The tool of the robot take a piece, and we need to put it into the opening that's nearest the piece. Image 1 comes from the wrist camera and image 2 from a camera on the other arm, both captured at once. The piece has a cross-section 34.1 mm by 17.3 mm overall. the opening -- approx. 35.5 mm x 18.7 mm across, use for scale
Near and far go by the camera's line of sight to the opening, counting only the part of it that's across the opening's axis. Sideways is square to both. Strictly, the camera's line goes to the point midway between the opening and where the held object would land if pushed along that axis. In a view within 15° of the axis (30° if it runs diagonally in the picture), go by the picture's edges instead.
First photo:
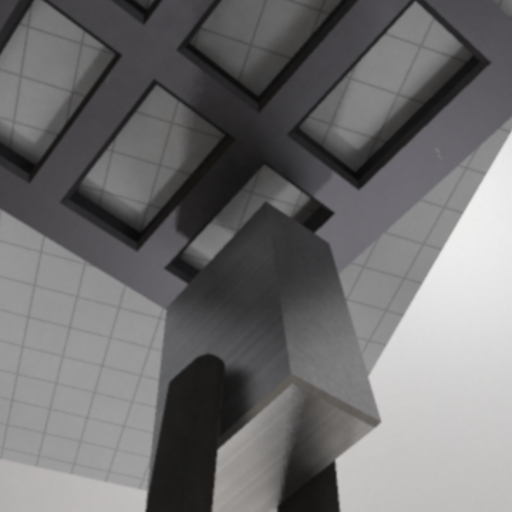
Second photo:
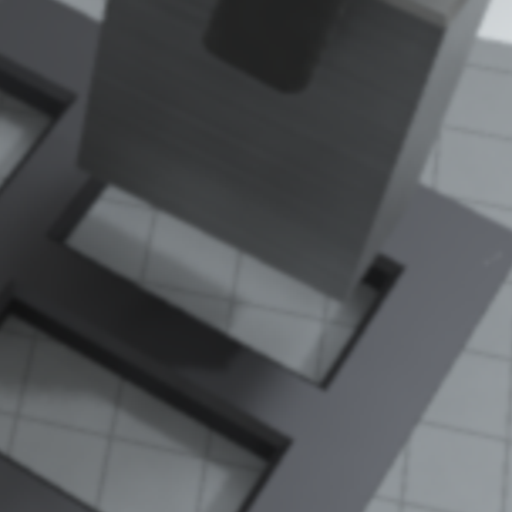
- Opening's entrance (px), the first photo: (247, 241)
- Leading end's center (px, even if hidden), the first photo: (246, 273)
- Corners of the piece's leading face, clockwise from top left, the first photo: (266, 203), (323, 241), (228, 335), (172, 304)
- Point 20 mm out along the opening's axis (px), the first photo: (243, 297)
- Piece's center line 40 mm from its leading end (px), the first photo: (258, 438)
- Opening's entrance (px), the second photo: (224, 250)
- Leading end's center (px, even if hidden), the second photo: (239, 191)
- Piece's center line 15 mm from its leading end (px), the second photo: (264, 105)
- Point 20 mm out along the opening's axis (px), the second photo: (253, 155)
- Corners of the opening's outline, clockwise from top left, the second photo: (135, 133), (393, 268), (321, 379), (58, 233)
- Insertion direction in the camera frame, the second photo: [0.02, 0.57, 0.82]
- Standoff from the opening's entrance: 12.5 mm
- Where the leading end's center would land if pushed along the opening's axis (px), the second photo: (221, 249)
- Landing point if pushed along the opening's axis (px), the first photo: (248, 240)
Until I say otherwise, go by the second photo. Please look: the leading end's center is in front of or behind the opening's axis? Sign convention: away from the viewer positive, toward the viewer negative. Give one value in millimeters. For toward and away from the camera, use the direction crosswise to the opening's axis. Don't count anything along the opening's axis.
+0.1
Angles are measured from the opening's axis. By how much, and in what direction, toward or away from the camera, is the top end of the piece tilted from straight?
4.8° away from the camera
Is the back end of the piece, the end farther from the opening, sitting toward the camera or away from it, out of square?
Away from it
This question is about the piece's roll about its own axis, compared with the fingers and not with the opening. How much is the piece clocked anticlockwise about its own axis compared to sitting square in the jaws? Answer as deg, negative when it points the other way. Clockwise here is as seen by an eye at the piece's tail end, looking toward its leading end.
-0.1
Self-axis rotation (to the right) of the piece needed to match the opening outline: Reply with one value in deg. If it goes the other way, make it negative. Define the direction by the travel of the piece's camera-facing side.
0.0
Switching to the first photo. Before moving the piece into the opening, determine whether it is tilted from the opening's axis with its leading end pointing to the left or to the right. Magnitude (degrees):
Left, 4.8°
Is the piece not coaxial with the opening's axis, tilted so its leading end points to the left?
Yes
